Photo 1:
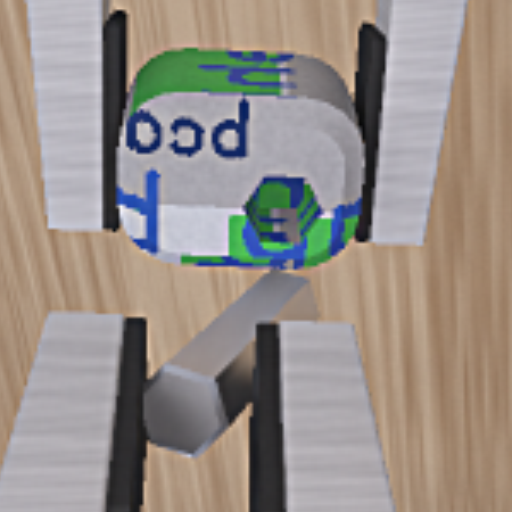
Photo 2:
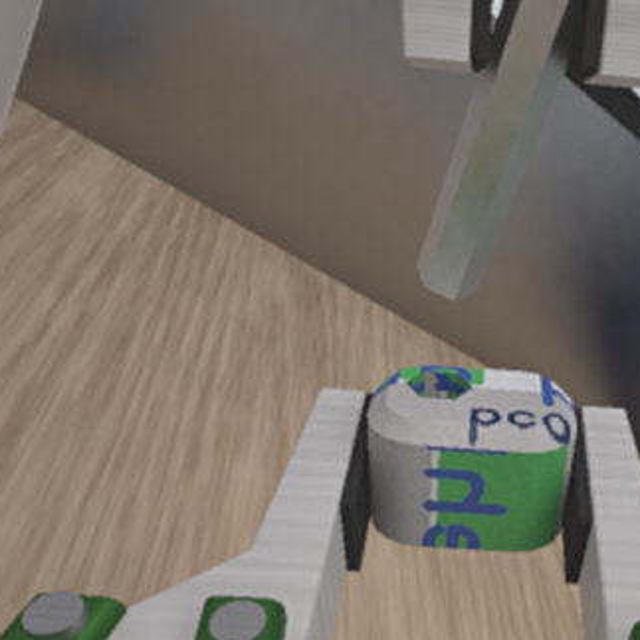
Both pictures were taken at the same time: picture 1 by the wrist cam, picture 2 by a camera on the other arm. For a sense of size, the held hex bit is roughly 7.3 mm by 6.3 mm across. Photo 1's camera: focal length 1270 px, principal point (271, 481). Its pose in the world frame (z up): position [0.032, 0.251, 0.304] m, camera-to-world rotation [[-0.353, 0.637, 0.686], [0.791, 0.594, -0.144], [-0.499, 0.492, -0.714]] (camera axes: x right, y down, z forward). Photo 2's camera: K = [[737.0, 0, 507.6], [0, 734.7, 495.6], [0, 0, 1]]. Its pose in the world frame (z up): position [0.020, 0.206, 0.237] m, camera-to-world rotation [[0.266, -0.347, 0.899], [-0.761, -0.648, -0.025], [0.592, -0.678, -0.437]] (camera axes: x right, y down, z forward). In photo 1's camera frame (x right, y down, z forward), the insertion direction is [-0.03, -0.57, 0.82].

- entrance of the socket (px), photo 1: (282, 210)
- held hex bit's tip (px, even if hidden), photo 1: (283, 304)
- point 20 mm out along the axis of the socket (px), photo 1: (291, 304)
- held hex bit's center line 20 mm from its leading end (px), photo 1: (224, 366)
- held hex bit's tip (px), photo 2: (445, 282)
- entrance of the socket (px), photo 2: (439, 384)
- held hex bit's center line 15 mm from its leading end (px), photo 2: (490, 158)
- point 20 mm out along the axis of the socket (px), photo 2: (445, 206)
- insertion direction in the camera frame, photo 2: [-0.08, 0.82, 0.57]
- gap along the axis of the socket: 10.5 mm
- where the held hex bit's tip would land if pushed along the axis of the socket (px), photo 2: (442, 367)
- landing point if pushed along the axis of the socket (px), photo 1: (279, 256)
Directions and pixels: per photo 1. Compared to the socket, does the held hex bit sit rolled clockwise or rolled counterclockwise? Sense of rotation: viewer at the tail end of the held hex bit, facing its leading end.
clockwise
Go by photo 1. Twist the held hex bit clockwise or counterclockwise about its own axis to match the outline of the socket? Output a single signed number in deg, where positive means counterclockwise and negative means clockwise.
9
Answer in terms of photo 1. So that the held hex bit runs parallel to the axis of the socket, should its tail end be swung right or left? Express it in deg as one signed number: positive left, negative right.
-15
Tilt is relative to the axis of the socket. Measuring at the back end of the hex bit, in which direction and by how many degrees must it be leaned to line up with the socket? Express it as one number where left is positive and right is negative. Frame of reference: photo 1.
-15°
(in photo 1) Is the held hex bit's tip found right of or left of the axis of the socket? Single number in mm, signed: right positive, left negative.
-0.7
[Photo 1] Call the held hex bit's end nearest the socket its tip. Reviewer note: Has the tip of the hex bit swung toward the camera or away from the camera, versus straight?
The tip has swung 14° away from the camera.
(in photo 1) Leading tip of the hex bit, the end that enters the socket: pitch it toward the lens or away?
Toward the lens
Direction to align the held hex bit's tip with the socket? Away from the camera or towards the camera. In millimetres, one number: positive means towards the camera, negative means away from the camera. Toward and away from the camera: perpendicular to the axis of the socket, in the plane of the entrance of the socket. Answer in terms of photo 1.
4.8
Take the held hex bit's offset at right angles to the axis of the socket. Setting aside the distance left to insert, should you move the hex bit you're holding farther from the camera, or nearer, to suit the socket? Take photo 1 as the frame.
Nearer
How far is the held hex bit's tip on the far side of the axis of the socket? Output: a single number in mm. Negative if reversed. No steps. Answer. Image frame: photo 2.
4.8
